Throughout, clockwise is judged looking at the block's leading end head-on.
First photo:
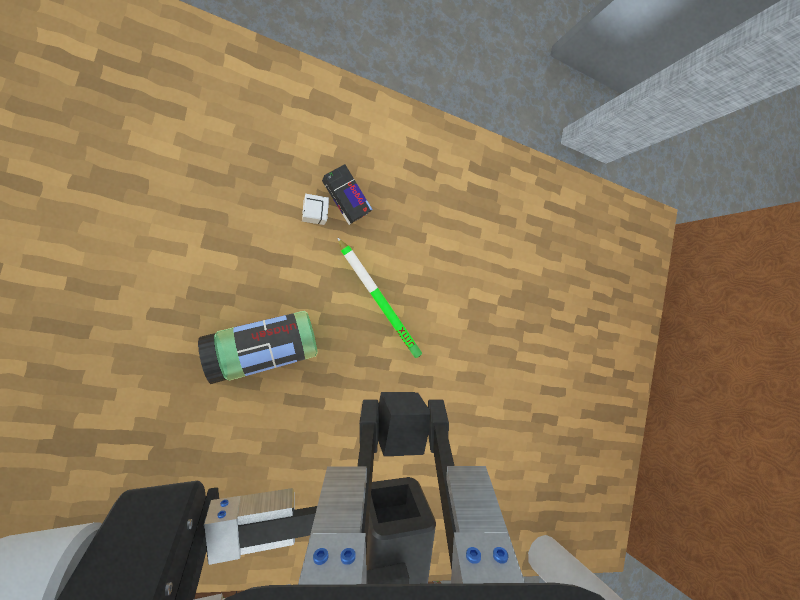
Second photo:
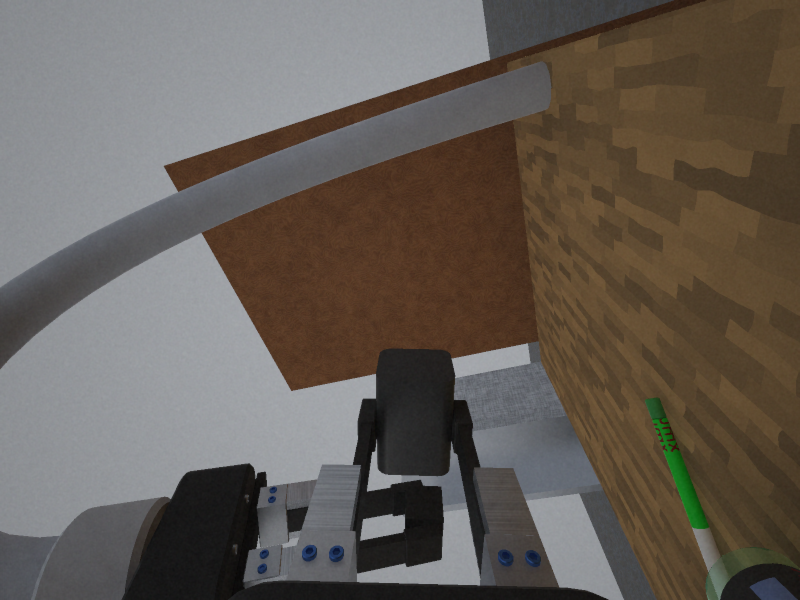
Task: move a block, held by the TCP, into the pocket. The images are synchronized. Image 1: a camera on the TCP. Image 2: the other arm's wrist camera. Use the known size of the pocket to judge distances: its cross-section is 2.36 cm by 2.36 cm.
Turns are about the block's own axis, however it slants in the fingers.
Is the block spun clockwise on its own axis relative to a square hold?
Yes

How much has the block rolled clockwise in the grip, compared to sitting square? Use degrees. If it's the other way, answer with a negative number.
+16

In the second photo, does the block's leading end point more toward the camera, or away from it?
Toward
